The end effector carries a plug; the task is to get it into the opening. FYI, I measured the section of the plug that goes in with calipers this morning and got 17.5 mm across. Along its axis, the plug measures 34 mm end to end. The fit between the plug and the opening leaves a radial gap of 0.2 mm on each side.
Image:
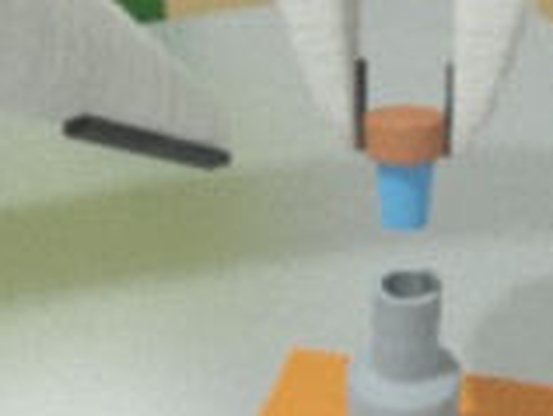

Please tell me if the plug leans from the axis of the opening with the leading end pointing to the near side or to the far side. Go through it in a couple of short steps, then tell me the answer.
If it were straight, the plug would be seen about 60° from end-on
It's seen about 70° from end-on
Its rear end leans 70 - 60 = 10° to the far side, so its leading end points to the near side
Final answer: near side
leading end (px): [404, 222]
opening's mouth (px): [407, 284]
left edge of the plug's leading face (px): [382, 222]
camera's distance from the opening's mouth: 29.5 cm
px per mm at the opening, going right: 2.9
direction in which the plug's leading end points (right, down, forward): [0.00, 0.87, 0.50]
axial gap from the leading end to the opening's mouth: 27.5 mm
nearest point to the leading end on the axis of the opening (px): [409, 213]
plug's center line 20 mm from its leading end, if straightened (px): [406, 164]
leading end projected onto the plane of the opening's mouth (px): [402, 293]
